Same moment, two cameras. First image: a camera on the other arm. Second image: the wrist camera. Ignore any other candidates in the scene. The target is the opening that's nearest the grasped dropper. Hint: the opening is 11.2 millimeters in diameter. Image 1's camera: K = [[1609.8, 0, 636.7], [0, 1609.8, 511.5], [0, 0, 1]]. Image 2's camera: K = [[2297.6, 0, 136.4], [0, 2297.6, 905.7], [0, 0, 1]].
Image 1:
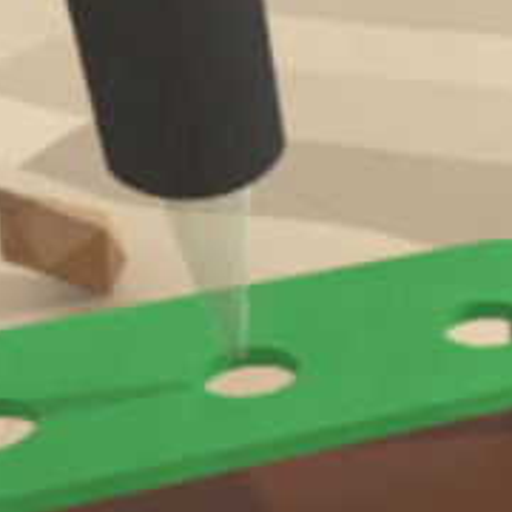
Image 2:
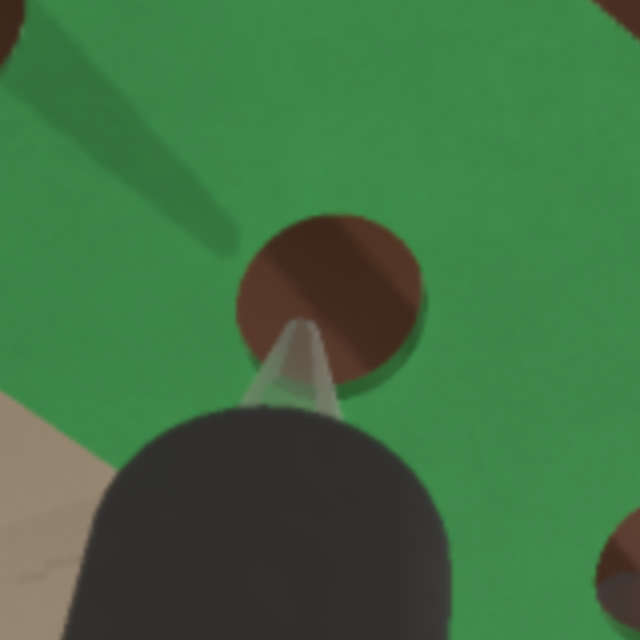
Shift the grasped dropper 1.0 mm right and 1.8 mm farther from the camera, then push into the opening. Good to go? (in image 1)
Not yet. Swing the grasped dropper's rear end 9° farther from the camera, pivoting on its tip. Then make that move, and guide it straight in.

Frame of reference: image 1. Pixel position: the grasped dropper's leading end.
[236, 356]

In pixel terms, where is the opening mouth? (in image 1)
[248, 370]

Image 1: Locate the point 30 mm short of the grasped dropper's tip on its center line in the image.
[189, 115]

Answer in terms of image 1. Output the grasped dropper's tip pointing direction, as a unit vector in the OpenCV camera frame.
[-0.02, 0.72, 0.70]

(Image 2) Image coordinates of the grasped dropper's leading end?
[301, 335]

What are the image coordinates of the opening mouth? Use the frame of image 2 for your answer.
[331, 309]

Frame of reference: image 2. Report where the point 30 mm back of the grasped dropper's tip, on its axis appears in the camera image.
[262, 612]

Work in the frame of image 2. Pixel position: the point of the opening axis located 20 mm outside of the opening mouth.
[367, 442]

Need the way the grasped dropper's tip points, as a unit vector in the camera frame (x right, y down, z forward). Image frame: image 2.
[0.12, -0.62, 0.77]

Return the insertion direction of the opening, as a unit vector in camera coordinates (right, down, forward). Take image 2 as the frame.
[-0.02, -0.55, 0.83]

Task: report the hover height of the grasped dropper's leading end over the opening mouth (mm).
3.0 mm

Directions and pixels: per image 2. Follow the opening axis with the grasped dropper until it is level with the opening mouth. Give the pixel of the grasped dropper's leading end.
[297, 318]

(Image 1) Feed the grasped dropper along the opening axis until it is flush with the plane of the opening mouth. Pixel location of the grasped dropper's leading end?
[240, 379]
